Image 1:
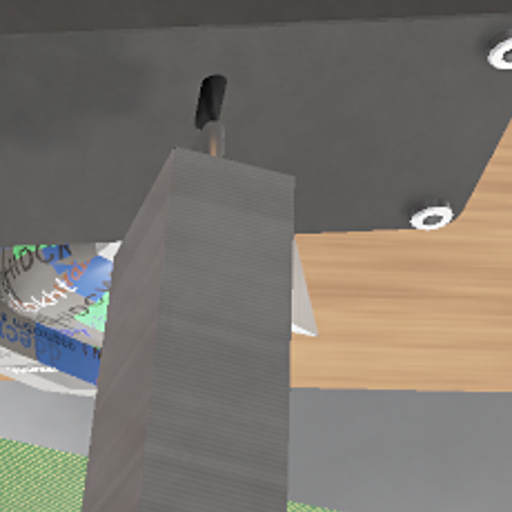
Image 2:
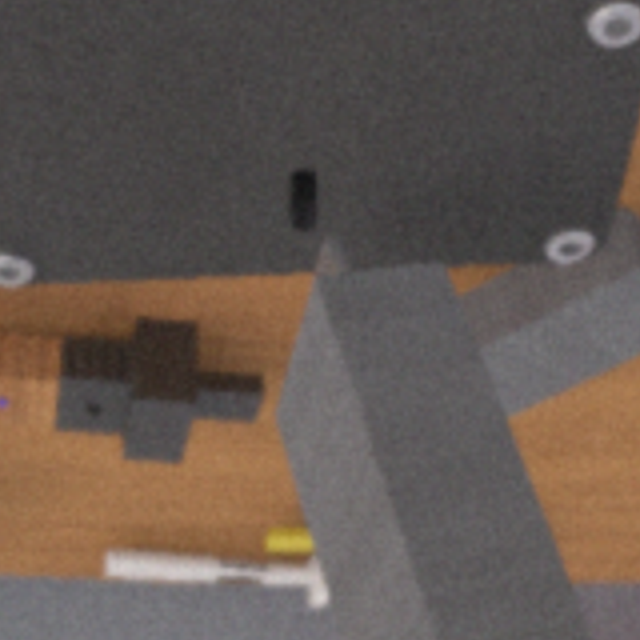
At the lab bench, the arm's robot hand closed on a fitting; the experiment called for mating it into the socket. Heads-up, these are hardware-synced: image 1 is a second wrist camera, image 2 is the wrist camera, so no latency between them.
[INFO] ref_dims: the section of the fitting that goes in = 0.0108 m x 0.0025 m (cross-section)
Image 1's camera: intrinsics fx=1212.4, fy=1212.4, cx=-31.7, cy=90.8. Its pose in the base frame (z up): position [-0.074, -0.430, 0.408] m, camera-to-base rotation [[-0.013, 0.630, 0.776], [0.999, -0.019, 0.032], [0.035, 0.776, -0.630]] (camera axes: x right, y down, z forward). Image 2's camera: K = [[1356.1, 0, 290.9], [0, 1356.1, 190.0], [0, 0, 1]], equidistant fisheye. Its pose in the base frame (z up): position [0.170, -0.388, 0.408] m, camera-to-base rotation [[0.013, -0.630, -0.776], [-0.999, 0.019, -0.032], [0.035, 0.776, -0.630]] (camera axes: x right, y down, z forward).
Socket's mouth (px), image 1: (210, 103)
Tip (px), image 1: (203, 145)
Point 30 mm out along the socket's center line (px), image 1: (252, 308)
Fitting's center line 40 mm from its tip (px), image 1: (179, 449)
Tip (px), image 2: (327, 262)
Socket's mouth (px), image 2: (304, 201)
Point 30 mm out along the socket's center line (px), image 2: (316, 431)
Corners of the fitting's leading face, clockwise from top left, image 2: (325, 234), (345, 232), (328, 288), (309, 290)
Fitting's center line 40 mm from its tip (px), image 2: (436, 581)
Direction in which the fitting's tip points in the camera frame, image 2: [-0.25, -0.74, 0.62]
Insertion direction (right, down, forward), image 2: [-0.03, -0.78, 0.63]
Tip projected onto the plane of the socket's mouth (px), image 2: (323, 208)
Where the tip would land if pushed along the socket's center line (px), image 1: (194, 96)
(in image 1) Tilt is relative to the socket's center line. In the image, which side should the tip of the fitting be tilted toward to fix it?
Left
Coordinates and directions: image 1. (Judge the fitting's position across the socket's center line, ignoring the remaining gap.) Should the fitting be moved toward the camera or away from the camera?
away from the camera
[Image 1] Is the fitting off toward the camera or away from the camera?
toward the camera
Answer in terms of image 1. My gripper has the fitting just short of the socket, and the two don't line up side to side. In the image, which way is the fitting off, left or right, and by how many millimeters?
Left, 1.8 mm
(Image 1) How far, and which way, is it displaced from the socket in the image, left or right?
1.8 mm left
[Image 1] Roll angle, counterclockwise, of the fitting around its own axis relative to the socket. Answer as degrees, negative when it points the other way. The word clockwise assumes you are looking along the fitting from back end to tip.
-11.3
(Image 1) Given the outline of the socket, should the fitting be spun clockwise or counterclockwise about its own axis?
Counterclockwise
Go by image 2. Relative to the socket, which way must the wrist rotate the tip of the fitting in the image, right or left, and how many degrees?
Right, 12.5 degrees
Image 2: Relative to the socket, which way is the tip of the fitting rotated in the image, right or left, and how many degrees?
Left, 12.5 degrees
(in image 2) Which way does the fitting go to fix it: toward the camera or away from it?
Toward the camera, 1.5 mm.
